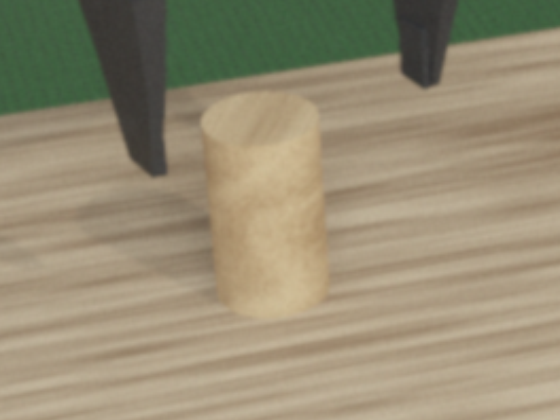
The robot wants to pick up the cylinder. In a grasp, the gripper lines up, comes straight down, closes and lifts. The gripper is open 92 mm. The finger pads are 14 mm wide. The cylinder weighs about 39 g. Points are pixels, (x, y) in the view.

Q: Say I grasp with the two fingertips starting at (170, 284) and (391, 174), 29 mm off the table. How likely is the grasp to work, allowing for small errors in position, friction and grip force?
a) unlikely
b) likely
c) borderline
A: b
